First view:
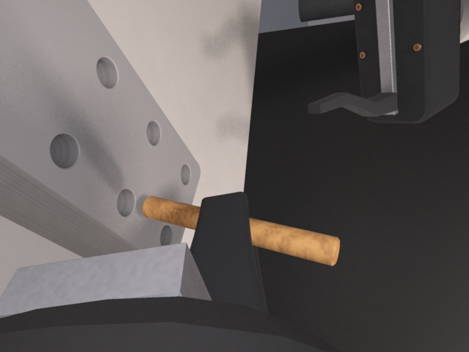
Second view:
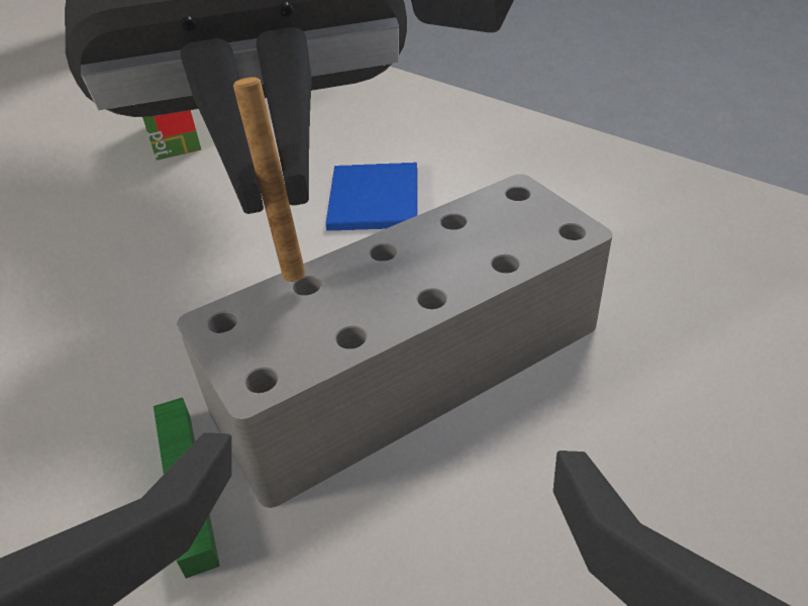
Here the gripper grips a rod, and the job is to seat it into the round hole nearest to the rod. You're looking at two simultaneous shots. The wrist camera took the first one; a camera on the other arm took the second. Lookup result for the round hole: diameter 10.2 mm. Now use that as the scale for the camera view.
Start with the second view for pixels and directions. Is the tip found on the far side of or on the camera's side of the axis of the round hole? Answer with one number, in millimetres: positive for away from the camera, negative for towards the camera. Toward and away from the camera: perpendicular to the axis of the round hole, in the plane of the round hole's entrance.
-2.1
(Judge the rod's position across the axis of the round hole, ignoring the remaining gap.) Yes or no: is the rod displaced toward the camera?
Yes
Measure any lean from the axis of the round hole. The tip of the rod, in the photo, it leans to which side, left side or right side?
right
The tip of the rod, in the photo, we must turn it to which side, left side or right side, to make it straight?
left
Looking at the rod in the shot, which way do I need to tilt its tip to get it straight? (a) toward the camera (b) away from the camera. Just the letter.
b
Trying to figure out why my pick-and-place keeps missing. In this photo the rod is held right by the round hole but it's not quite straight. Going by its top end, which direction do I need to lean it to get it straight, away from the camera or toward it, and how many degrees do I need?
Toward the camera, 9.5°
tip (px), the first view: (148,206)
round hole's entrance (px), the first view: (127,202)
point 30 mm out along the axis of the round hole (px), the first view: (199,206)
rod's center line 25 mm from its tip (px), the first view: (204,220)
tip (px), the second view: (294,276)
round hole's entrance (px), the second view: (306,285)
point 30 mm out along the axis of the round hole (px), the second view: (293,217)
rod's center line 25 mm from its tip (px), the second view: (278,213)
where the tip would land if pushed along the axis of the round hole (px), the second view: (297,290)
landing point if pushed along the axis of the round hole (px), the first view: (133,205)
